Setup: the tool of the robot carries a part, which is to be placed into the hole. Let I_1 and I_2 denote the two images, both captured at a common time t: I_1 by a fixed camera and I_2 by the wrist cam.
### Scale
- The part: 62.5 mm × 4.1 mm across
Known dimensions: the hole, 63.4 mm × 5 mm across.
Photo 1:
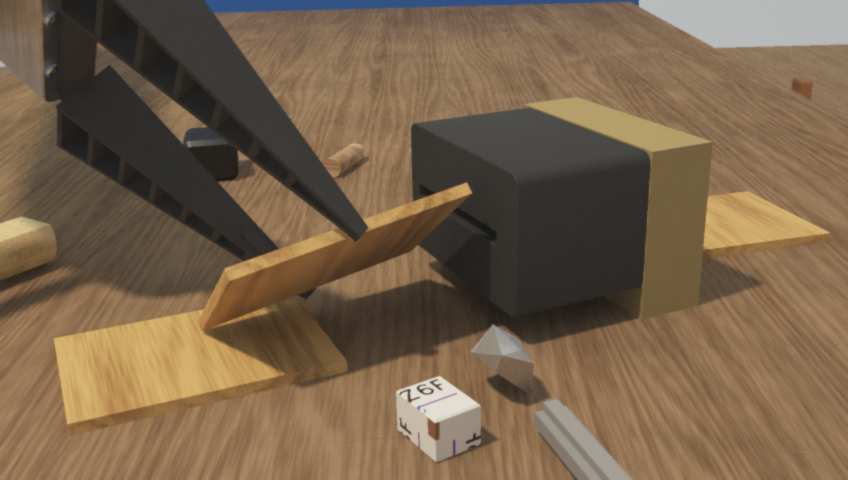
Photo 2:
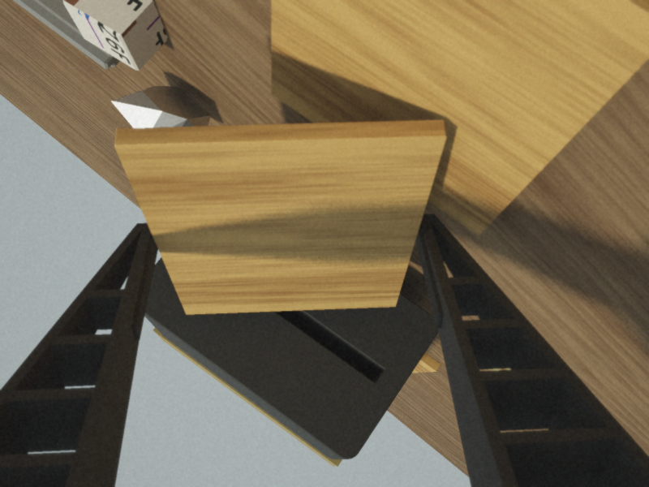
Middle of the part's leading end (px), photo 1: [437, 219]
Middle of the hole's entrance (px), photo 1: [454, 212]
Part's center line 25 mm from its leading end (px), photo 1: [378, 241]
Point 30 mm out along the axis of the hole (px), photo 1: [380, 225]
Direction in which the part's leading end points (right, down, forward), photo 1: [0.84, -0.32, 0.44]
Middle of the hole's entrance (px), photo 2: [296, 316]
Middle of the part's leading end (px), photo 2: [291, 304]
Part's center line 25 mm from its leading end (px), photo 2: [289, 270]
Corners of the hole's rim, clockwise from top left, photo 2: [219, 252], [384, 369], [375, 382], [210, 264]
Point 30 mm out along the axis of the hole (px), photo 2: [298, 294]
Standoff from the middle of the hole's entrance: 0.0085 m
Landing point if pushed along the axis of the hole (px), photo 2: [291, 310]
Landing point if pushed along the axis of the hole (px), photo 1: [457, 215]

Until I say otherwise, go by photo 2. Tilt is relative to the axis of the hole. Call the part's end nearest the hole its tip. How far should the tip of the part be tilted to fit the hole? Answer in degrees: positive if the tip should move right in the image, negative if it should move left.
-2.0°

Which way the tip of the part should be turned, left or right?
It should be turned to the left.

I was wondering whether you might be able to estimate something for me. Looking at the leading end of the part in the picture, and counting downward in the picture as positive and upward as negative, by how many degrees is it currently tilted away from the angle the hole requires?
+9.6°

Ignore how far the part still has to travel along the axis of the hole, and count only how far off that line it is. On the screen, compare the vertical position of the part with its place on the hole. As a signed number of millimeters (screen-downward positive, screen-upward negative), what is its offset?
-1.9 mm

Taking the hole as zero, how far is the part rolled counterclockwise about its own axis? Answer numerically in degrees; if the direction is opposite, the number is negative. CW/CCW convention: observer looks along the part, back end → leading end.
37.6

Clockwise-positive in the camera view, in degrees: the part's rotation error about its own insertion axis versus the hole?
-37.6°
